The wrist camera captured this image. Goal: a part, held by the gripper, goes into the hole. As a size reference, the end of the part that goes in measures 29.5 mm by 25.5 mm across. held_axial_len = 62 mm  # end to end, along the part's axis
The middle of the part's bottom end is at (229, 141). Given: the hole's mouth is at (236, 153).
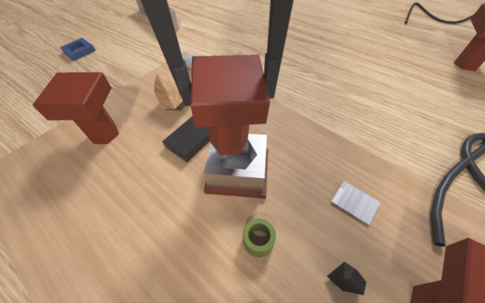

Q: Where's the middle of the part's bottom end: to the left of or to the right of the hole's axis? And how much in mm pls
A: Left, 5.2 mm
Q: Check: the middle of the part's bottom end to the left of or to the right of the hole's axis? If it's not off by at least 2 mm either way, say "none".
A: Left
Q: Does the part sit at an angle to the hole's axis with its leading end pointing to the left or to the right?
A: Left
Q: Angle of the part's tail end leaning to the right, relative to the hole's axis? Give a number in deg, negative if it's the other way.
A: 3
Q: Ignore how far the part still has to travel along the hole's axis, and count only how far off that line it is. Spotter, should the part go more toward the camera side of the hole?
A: Yes
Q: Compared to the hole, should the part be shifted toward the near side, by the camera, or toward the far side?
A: Toward the near side, 3.1 mm.
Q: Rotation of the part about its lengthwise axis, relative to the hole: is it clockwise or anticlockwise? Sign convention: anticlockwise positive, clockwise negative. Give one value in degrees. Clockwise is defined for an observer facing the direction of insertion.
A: 11
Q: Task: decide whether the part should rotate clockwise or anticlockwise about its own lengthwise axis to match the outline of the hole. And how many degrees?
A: Clockwise, 11°
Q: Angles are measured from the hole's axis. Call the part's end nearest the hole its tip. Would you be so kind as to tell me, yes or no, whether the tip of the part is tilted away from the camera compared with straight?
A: Yes
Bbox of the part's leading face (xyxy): [211, 128, 247, 155]
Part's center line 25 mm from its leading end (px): (228, 119)
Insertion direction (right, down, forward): [0.02, 0.58, 0.81]
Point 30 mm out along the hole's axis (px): (235, 129)
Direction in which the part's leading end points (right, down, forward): [-0.04, 0.55, 0.83]
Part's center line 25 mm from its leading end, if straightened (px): (226, 118)
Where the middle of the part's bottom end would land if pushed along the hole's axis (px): (230, 150)
